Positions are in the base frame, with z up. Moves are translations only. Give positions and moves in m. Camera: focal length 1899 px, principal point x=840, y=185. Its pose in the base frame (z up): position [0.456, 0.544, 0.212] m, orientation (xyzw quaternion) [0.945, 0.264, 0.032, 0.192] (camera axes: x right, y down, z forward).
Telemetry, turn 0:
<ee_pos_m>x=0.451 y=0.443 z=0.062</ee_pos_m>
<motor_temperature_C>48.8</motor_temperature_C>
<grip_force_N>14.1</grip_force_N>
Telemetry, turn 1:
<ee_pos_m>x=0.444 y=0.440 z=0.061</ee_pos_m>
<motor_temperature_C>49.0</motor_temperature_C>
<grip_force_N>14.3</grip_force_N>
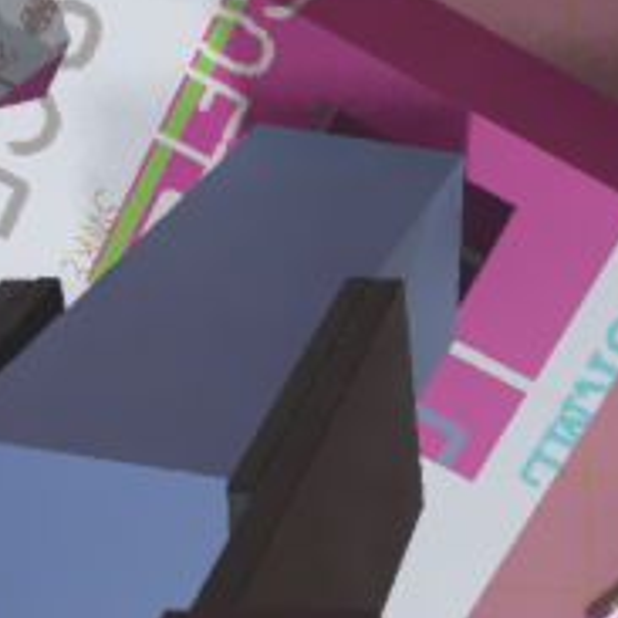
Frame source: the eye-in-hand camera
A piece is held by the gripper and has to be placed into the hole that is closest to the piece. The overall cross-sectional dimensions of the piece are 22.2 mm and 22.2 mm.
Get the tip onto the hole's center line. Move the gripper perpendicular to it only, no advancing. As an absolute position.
x=0.446 y=0.439 z=0.061
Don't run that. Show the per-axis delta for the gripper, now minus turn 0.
x=-0.007 y=-0.003 z=-0.001
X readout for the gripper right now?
0.444 m
